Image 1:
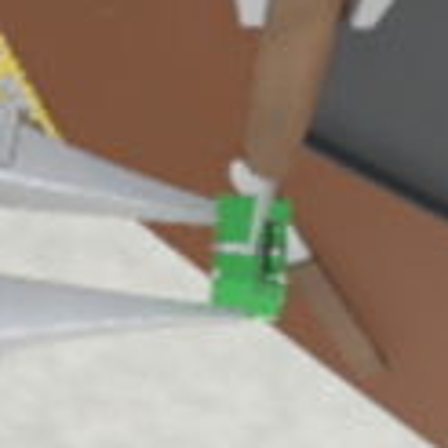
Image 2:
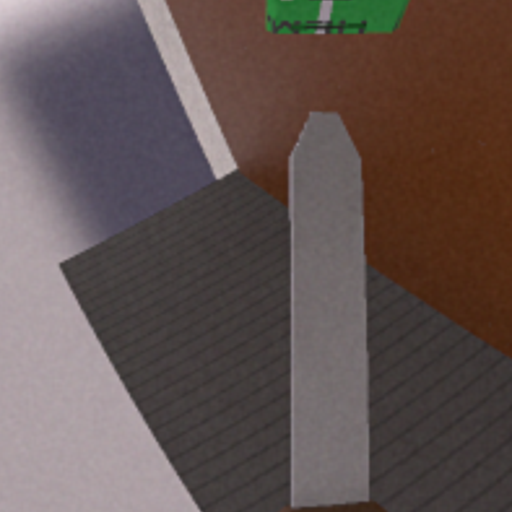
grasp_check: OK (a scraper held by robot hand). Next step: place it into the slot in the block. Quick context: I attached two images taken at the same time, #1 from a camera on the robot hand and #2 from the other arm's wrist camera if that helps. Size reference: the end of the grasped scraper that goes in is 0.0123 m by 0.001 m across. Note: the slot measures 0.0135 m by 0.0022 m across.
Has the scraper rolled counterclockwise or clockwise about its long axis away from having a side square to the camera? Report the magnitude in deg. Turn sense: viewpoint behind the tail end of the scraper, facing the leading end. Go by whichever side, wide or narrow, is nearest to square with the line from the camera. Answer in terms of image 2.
Clockwise, 22 deg

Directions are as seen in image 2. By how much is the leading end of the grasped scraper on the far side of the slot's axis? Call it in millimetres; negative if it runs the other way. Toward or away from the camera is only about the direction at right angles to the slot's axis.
-3.3

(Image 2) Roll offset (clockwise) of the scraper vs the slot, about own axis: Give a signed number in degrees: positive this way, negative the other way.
17

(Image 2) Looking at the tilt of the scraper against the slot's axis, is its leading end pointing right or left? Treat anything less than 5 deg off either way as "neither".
neither
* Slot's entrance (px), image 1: [267, 246]
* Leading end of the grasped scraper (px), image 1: [258, 233]
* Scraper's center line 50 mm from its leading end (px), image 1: [272, 166]
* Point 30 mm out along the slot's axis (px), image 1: [275, 212]
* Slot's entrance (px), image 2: [328, 26]
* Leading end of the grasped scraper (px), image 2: [324, 113]
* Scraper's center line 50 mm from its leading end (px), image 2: [330, 410]
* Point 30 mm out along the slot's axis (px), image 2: [334, 189]
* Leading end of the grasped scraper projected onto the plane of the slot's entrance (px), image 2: [321, 19]
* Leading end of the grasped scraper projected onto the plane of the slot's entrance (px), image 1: [254, 251]
